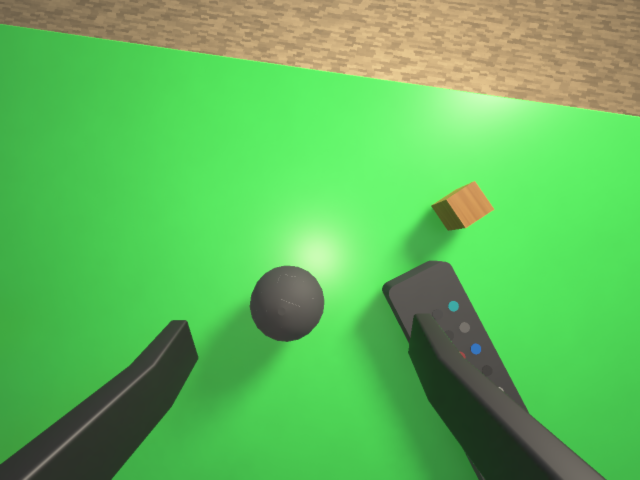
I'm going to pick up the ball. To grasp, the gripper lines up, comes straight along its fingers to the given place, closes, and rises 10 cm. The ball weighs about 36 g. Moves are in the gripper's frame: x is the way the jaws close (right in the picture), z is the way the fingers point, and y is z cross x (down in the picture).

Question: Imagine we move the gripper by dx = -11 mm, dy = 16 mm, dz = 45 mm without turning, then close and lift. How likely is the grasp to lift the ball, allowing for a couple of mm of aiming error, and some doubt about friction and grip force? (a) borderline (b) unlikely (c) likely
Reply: c
